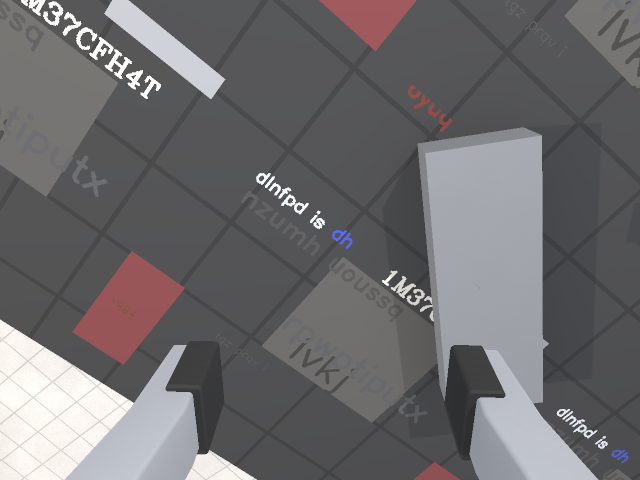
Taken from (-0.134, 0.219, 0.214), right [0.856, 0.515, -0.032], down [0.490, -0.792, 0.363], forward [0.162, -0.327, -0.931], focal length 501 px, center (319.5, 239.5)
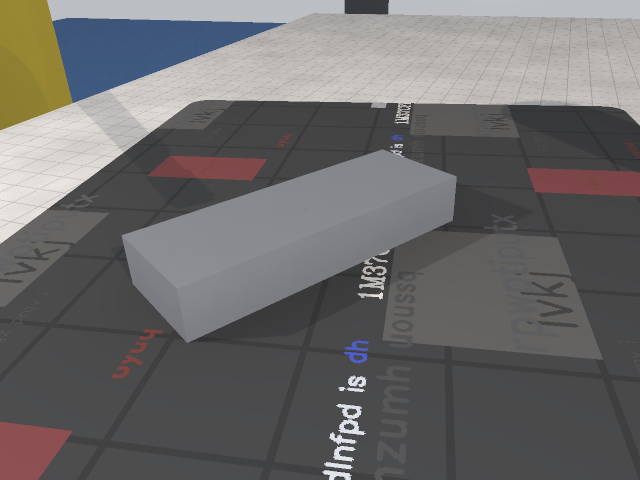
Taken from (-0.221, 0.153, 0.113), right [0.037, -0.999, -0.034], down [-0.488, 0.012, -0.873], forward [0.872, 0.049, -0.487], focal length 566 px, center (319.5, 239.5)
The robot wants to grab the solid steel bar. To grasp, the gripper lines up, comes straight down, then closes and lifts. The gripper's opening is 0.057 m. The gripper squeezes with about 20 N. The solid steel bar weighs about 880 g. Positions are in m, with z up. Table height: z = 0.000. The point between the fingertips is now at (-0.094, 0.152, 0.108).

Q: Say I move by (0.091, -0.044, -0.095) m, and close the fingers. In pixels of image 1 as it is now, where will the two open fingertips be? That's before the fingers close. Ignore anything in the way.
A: (387, 401) and (504, 403)

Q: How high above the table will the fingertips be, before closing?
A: 0.013 m

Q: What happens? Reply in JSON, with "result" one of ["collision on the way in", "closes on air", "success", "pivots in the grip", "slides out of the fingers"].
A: {"result": "collision on the way in"}
